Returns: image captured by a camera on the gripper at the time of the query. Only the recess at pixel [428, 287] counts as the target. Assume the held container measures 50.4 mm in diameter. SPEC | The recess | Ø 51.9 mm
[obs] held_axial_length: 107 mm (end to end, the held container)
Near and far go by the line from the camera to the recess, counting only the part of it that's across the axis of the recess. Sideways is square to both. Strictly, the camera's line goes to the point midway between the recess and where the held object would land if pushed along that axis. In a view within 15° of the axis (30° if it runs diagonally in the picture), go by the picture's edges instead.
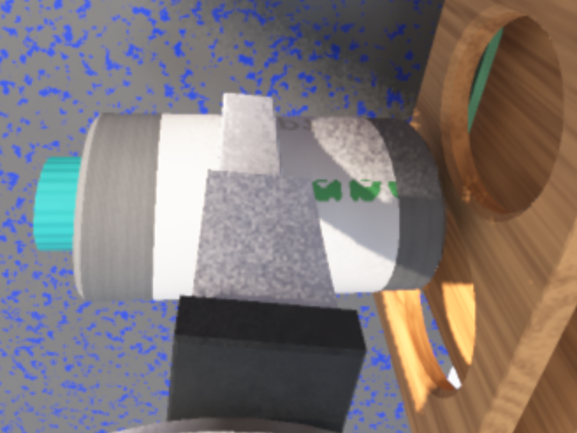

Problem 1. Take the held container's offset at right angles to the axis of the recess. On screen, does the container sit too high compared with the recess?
Yes
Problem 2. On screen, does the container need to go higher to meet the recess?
No
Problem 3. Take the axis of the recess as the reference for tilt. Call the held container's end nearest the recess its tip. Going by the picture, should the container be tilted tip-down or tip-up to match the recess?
tip-down
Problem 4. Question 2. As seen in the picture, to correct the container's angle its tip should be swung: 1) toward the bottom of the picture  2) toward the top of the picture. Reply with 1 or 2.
1
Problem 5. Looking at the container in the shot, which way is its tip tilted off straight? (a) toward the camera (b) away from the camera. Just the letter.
b
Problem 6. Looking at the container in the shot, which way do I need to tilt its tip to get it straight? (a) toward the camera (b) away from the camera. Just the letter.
a
